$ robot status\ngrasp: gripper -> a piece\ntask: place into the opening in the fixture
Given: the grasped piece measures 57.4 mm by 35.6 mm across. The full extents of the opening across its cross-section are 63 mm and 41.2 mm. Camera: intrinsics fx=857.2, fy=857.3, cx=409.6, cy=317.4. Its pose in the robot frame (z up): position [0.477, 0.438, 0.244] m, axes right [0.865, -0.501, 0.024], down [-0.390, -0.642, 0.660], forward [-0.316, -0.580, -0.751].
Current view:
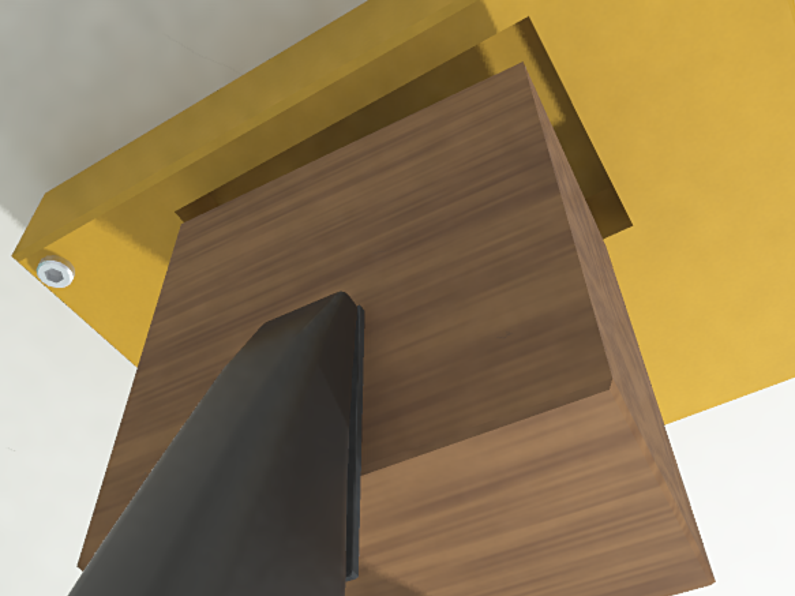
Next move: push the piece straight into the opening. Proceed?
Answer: No. Roll the piece 3.0 deg anticlockwise, as seen from its tail end. Then slide it straight in.
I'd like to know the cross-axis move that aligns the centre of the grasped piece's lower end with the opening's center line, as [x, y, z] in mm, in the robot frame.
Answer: [1.1, -1.3, 0.0]
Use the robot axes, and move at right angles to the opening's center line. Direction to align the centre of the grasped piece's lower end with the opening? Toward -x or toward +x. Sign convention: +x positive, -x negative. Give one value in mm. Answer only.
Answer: 1.1
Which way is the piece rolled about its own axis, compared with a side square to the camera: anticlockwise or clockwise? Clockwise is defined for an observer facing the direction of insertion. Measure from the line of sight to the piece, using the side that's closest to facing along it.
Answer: Anticlockwise
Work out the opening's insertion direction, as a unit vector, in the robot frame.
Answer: [0.00, 0.00, -1.00]
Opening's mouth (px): [406, 218]
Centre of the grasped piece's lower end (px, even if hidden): [397, 233]
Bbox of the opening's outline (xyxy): [174, 15, 633, 367]
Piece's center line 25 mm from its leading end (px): [399, 340]
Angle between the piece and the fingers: 0.0 deg
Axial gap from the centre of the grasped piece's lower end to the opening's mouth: 4.8 mm
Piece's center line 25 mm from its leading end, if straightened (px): [399, 340]
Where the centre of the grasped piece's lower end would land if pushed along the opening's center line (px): [396, 216]
